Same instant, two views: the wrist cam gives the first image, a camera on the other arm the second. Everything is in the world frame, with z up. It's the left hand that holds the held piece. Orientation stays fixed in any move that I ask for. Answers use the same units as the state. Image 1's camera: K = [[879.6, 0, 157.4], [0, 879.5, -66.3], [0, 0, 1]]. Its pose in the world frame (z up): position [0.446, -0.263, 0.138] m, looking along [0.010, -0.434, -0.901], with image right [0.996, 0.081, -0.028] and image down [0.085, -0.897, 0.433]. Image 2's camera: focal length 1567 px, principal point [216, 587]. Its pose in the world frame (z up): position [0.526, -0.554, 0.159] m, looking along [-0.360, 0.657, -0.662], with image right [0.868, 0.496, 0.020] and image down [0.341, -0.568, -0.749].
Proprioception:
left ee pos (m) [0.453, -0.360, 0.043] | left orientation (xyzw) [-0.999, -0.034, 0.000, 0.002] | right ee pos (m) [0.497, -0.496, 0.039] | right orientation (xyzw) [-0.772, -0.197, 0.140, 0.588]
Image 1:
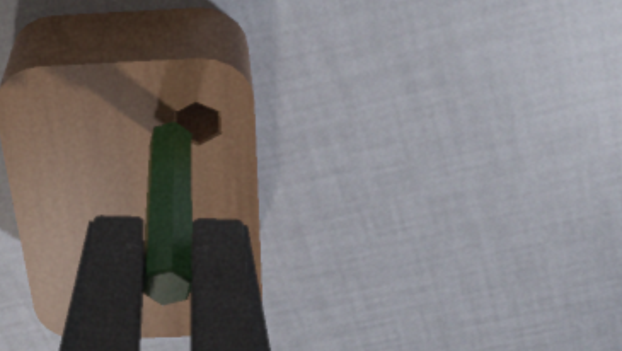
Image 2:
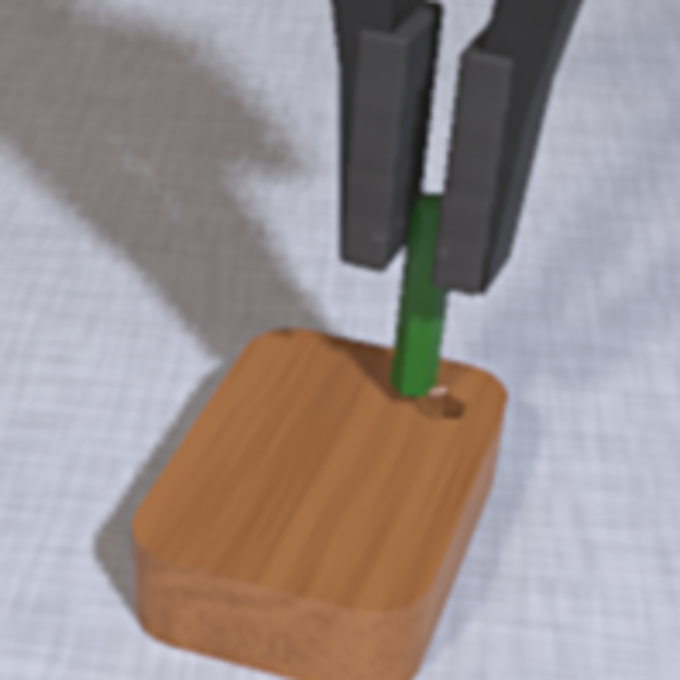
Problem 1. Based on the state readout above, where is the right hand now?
[0.497, -0.496, 0.039]
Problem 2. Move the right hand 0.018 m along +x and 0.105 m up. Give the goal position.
[0.515, -0.496, 0.144]
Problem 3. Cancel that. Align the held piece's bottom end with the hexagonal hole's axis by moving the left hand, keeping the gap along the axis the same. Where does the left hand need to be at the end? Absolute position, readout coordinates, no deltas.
[0.457, -0.359, 0.043]
